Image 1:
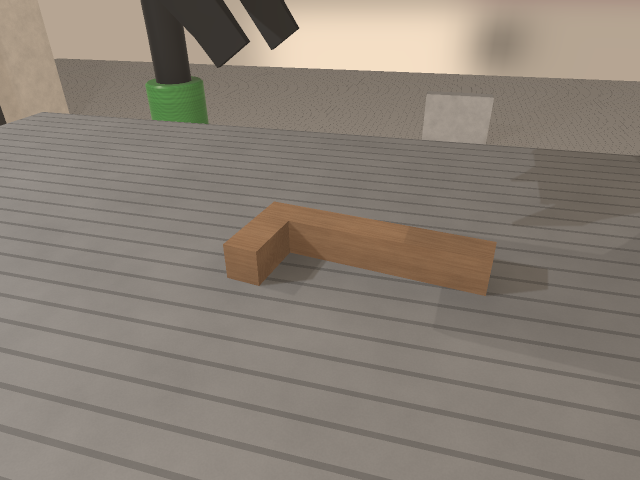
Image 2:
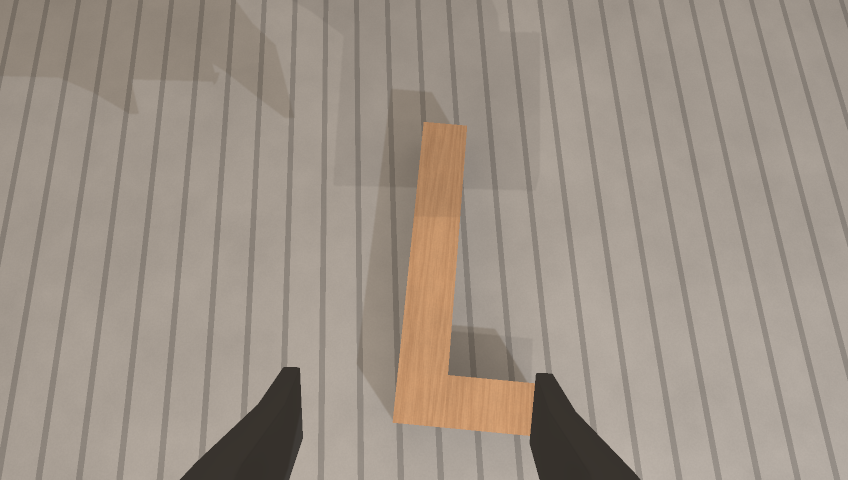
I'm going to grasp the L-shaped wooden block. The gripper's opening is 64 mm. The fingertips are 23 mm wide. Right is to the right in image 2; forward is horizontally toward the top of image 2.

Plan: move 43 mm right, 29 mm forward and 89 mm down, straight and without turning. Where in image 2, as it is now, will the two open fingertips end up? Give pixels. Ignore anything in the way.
(442, 341) and (587, 345)

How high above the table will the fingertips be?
40 mm

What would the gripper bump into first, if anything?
Nothing

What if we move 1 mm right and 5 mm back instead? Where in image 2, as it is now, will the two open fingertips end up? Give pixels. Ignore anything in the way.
(305, 423) and (538, 428)
